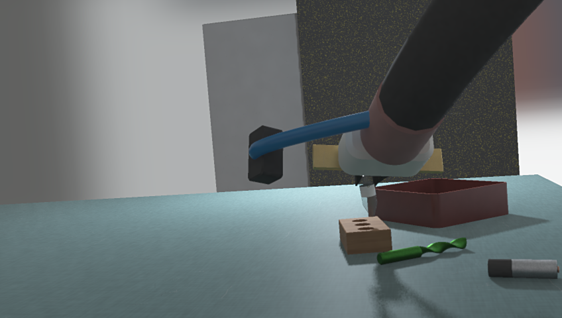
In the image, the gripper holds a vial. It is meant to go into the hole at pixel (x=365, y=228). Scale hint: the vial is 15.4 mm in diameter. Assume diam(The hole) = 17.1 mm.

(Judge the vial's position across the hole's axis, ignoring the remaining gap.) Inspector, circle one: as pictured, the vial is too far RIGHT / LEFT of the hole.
Right

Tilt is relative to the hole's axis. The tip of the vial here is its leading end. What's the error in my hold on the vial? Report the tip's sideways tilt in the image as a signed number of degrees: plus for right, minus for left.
6°
